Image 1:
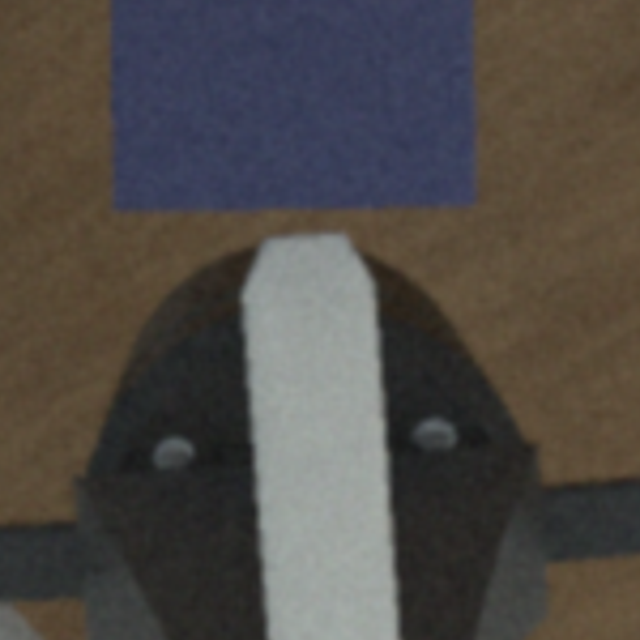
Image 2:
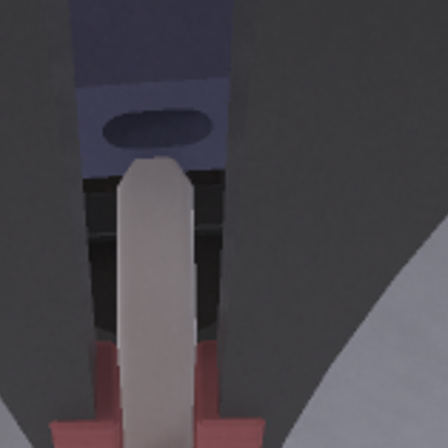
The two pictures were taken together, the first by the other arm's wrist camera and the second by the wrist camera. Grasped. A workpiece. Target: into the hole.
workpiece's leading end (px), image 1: (304, 235)
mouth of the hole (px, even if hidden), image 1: (295, 200)
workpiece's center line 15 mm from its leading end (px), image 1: (318, 432)
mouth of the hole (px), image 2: (157, 129)
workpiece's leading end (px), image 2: (154, 163)
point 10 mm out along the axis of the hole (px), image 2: (163, 193)
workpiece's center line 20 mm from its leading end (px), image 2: (156, 295)
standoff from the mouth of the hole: 2 mm
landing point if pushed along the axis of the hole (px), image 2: (153, 148)
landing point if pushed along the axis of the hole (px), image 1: (304, 203)
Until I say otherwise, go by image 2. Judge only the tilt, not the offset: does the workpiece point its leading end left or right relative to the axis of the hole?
right
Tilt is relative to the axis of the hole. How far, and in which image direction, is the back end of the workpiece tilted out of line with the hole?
3° to the left
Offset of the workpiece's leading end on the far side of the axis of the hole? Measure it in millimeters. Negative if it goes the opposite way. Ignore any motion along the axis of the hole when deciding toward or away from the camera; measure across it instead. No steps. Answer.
+4
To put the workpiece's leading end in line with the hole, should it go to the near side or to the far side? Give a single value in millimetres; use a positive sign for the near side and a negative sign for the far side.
+4
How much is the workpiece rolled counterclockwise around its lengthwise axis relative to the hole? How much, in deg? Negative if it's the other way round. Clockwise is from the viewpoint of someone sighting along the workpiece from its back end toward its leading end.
-1
